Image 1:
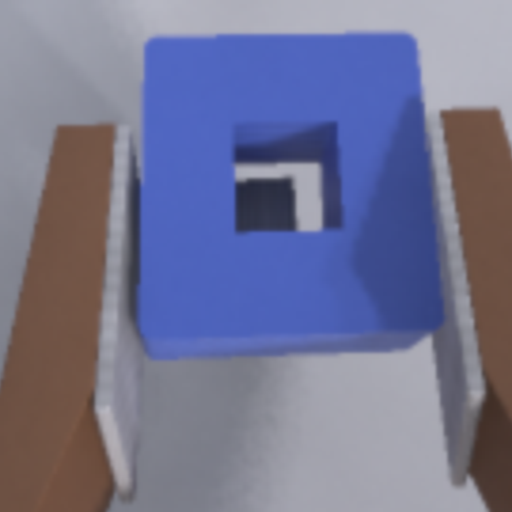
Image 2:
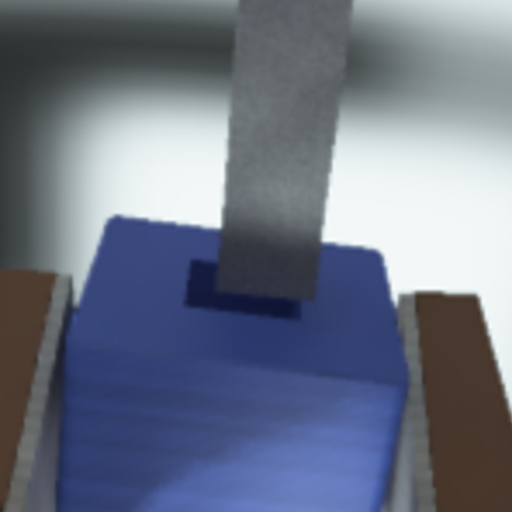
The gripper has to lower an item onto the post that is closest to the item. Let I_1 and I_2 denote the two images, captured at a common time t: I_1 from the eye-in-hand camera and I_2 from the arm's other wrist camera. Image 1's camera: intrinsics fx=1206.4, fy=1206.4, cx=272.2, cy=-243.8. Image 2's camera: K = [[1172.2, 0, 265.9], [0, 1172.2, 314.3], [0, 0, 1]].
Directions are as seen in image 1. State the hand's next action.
Tilt the item's back end 3.0° left and 4.9° away from the camera, pivoting on its leading end. Move the item 0.17 cm left. Then slide it straight on.
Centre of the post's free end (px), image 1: (257, 218)
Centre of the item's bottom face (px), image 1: (275, 212)
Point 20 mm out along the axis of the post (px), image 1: (259, 149)
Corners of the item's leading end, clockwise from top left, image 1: (147, 86), (391, 82), (415, 351), (142, 360)
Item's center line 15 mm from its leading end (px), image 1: (286, 177)
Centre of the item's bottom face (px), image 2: (243, 288)
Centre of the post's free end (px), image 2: (266, 271)
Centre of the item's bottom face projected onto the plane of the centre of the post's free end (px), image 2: (245, 270)
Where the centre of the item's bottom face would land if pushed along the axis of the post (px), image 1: (274, 217)

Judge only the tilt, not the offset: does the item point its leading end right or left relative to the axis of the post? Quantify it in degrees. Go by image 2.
Right, 2.5°

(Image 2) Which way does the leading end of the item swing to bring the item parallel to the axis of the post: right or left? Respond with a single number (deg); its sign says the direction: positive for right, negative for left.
-2.5
